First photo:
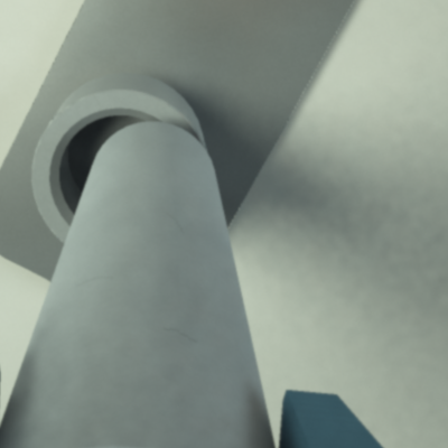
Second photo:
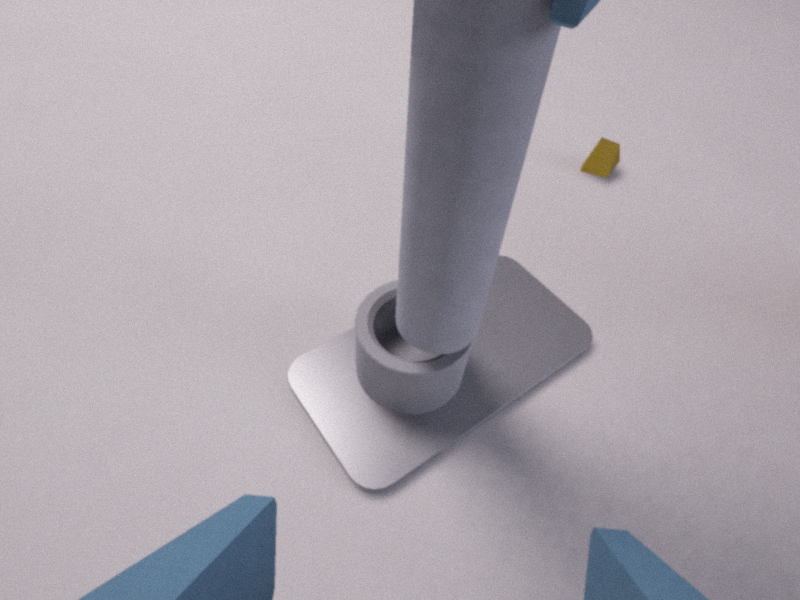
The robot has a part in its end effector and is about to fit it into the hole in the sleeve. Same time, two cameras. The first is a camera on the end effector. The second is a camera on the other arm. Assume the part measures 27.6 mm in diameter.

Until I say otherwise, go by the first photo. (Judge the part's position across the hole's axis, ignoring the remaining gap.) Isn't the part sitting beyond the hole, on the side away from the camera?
No

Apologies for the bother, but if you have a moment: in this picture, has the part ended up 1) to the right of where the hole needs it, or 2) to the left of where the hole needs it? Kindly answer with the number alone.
1

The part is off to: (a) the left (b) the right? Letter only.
b

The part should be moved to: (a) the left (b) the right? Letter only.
a
